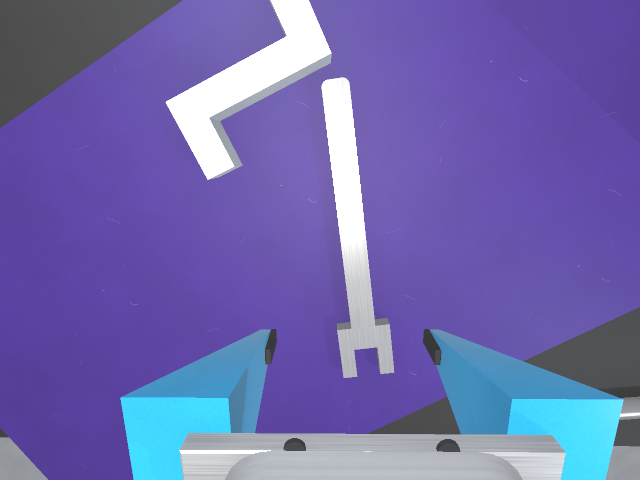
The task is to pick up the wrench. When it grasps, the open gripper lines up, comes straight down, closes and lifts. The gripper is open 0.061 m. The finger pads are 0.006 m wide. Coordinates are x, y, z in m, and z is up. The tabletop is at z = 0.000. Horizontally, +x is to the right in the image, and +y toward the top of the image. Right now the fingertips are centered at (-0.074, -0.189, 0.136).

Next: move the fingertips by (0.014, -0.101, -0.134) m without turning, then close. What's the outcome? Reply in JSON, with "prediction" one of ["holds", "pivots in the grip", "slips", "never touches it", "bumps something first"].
{"prediction": "bumps something first"}

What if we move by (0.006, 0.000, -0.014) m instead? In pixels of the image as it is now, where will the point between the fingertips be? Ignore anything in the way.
(361, 320)

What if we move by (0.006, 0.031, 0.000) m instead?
(365, 264)

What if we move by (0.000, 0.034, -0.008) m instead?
(350, 250)

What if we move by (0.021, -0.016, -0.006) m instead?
(395, 360)

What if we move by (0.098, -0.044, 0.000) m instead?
(568, 427)

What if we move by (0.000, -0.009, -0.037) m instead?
(344, 315)

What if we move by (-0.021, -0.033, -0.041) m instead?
(304, 351)

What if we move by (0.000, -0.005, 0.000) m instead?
(349, 346)
